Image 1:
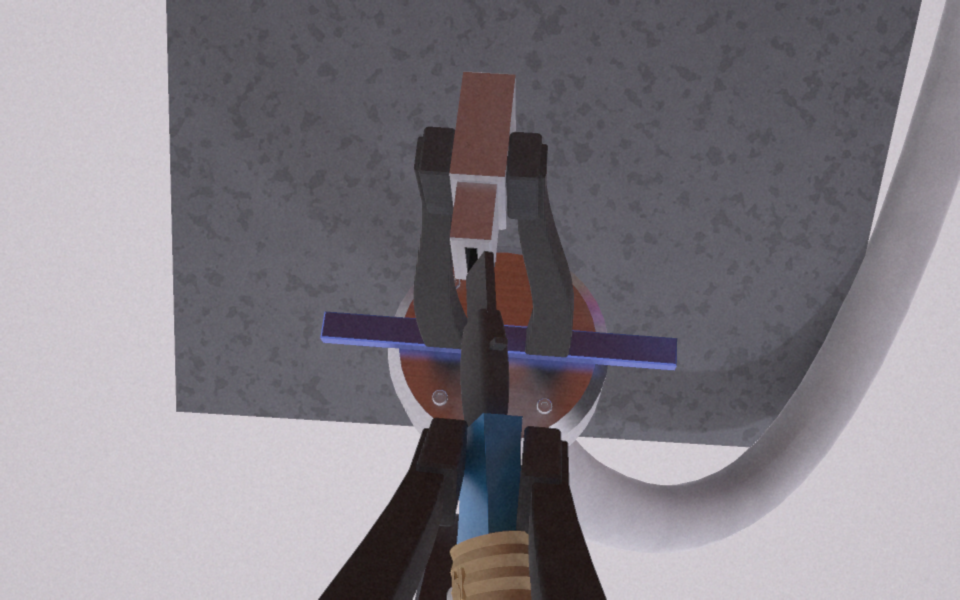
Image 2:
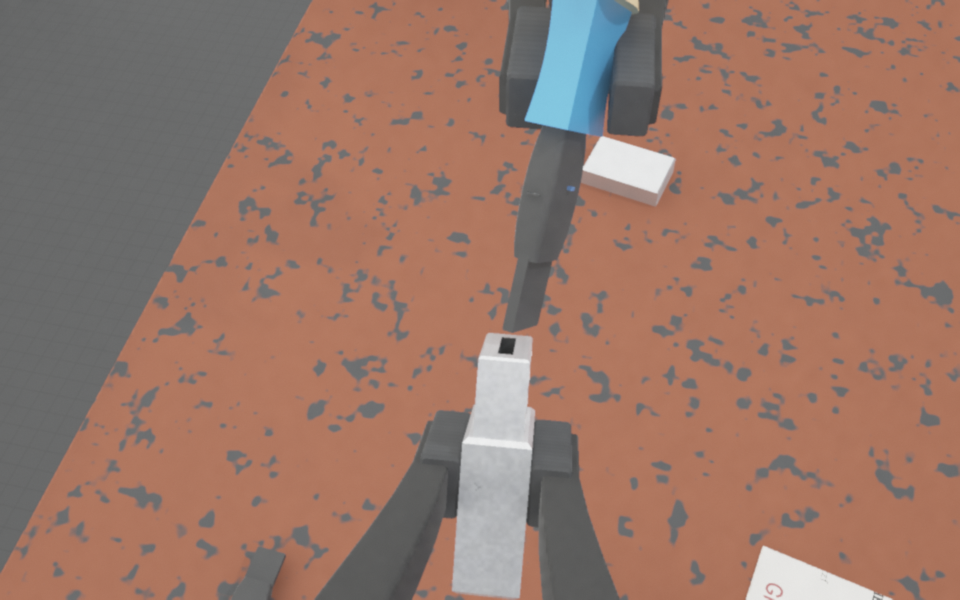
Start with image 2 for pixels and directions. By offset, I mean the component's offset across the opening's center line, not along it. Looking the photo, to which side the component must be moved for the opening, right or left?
Left

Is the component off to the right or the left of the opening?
It's off to the right.

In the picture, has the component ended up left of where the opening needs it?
No

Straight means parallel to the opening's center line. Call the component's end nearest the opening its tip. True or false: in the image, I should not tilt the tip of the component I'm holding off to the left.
True

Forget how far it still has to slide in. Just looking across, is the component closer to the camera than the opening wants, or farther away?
farther away
